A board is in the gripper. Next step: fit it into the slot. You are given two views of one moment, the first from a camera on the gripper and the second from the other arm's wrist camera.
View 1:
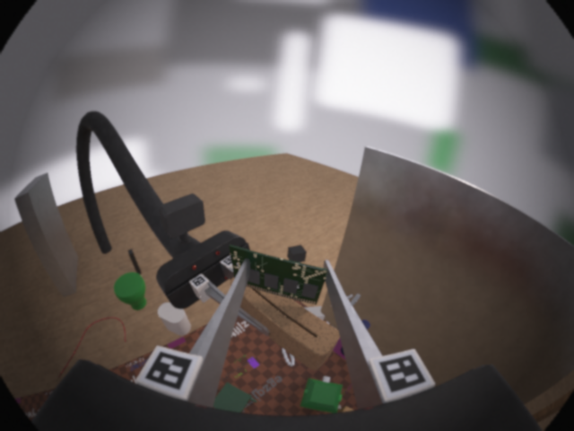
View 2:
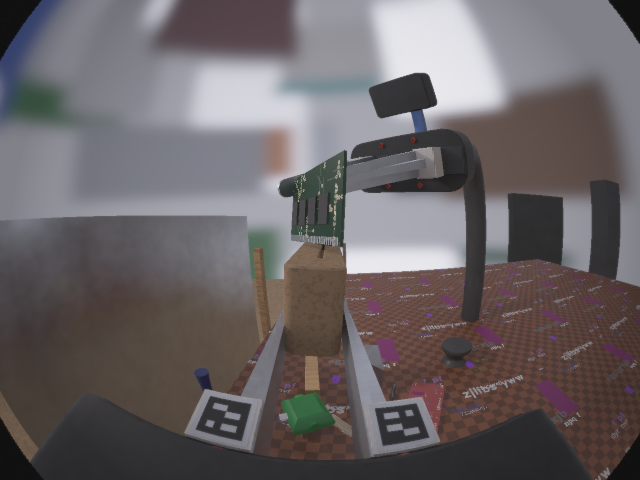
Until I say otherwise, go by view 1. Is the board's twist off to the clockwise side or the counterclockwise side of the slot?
counterclockwise
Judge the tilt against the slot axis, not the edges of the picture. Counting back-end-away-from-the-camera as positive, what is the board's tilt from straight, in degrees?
-3 degrees
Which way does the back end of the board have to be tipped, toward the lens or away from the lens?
Away from the lens
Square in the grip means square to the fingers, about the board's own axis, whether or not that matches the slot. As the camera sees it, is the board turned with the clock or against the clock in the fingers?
with
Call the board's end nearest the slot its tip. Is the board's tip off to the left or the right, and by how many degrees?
The left, 3°
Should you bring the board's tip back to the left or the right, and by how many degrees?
The right, 3°
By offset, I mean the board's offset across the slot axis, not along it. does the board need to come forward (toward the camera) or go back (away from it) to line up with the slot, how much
forward, 13.4 mm
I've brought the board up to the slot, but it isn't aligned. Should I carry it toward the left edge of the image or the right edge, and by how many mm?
The right edge, 4.3 mm
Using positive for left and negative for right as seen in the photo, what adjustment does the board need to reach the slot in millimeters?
-4.3 mm
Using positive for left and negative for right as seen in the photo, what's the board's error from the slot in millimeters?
+4.3 mm
